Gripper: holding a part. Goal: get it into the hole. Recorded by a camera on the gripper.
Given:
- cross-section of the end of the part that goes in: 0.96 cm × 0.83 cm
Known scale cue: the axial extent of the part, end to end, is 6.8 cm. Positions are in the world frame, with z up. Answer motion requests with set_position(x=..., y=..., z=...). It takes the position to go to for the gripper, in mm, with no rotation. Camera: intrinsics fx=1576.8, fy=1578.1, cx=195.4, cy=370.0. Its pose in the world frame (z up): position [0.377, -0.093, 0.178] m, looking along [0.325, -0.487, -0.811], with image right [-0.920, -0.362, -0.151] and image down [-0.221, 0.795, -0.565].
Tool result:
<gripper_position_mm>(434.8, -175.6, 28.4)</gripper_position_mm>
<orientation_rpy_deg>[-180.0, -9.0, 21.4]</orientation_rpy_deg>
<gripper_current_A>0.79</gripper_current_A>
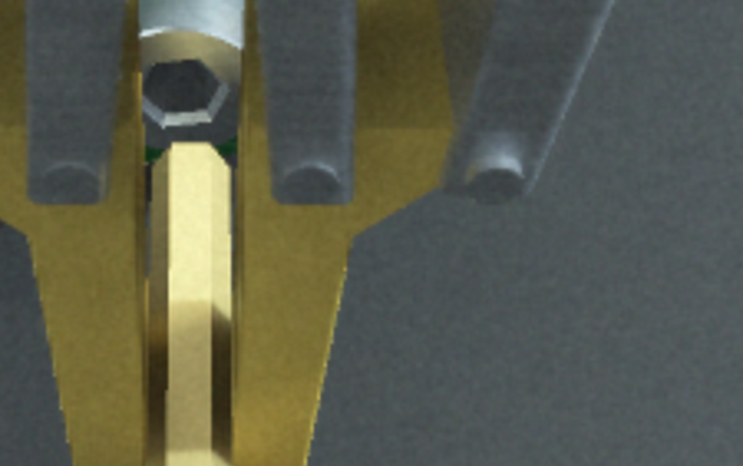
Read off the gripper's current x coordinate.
434.8 mm
